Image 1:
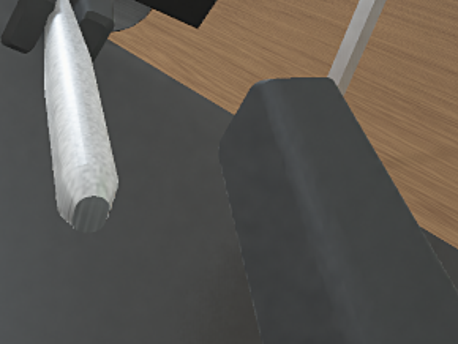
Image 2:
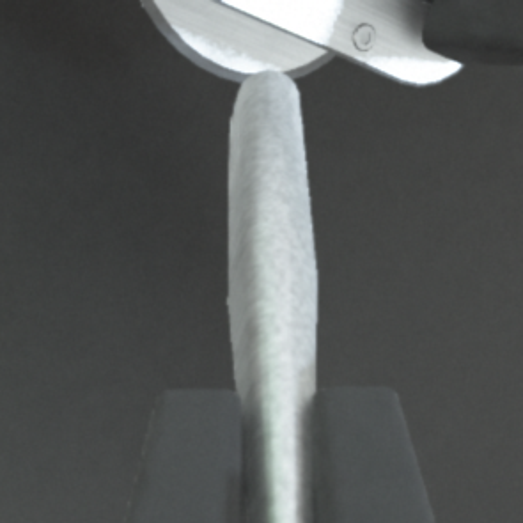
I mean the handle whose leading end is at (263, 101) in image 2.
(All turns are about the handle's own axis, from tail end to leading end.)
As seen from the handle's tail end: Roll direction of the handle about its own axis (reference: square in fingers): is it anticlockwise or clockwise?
Clockwise

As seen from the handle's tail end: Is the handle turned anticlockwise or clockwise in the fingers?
Clockwise
